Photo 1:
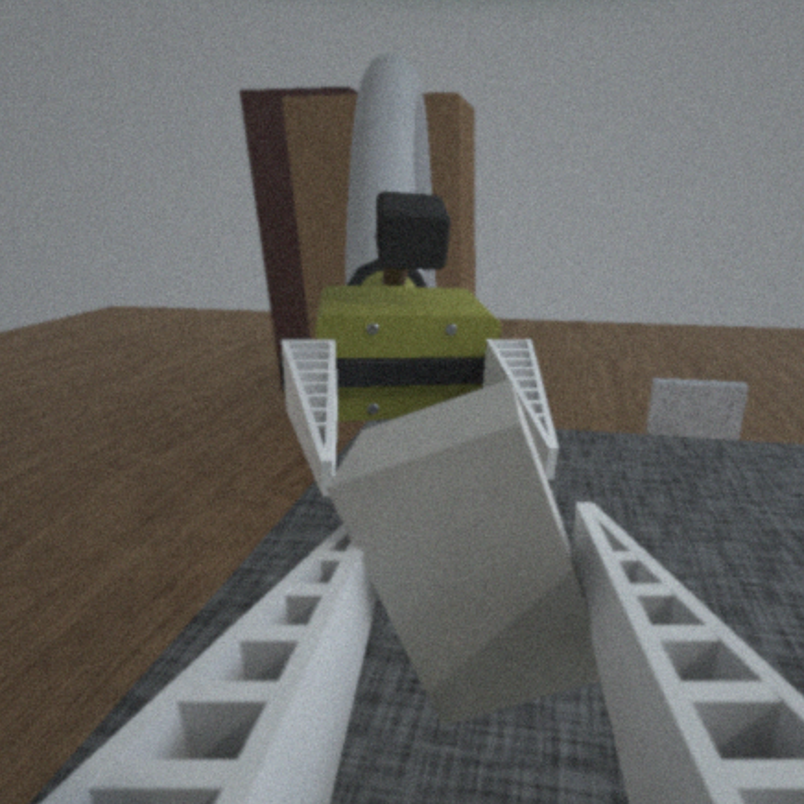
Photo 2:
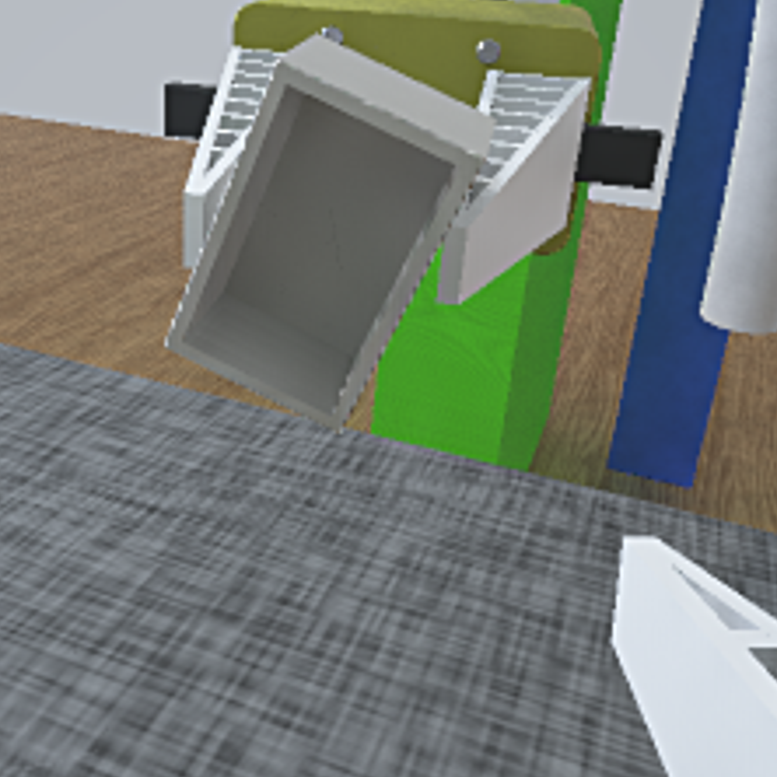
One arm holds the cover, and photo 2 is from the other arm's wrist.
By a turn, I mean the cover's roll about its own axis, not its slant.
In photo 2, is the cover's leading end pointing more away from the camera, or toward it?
toward

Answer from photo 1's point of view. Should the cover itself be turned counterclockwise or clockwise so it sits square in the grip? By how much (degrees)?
clockwise, 19.8°

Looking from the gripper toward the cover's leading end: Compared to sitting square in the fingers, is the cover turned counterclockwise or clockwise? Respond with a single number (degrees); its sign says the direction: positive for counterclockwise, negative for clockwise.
19.8
